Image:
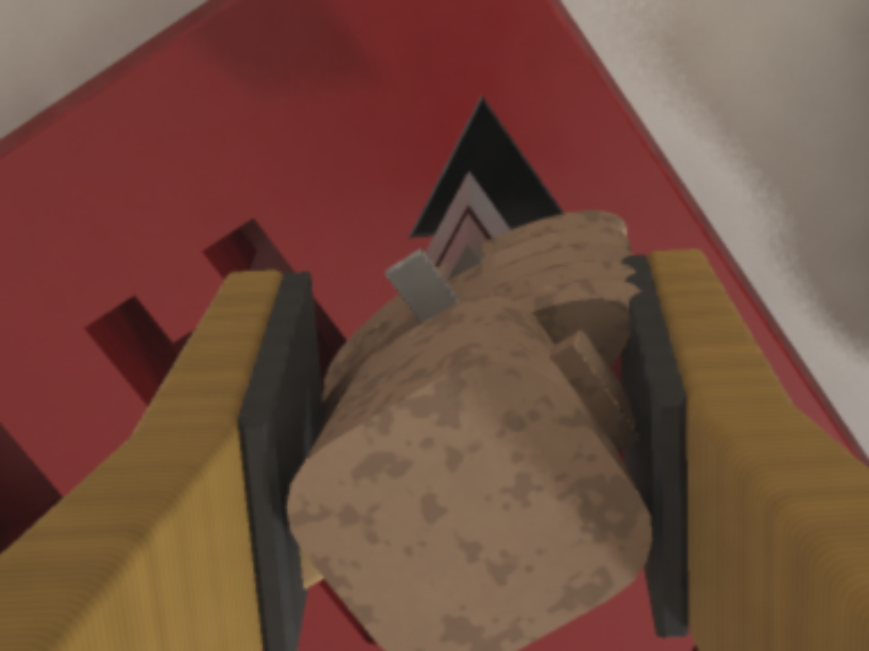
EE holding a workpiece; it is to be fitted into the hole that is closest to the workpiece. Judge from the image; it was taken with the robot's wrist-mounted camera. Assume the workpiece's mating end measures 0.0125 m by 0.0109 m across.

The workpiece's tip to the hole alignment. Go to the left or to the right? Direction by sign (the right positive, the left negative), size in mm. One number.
1.5

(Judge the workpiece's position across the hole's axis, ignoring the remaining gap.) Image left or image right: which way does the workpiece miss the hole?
Image left

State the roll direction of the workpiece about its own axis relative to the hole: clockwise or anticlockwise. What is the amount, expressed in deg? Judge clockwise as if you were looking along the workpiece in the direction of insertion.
clockwise, 0.4°

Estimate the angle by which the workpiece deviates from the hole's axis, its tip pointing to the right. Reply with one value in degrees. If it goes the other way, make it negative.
1.4

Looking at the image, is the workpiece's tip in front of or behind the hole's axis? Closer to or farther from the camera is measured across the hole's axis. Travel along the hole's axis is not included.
behind

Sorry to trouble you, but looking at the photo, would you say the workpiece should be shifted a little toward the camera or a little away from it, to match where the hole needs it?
toward

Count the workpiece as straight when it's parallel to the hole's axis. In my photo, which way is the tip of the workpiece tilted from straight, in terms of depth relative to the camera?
Toward the camera

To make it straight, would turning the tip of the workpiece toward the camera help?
No

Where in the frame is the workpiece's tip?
[474, 246]

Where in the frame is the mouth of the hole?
[487, 187]

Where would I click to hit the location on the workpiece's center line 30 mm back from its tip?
[471, 463]

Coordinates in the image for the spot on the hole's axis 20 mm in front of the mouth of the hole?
[495, 282]

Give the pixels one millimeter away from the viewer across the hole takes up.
10.1

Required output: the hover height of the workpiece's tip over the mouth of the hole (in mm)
9.2 mm

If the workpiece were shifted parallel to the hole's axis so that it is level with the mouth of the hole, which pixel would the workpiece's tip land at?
[472, 206]

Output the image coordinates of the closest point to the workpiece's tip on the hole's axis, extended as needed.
[490, 226]
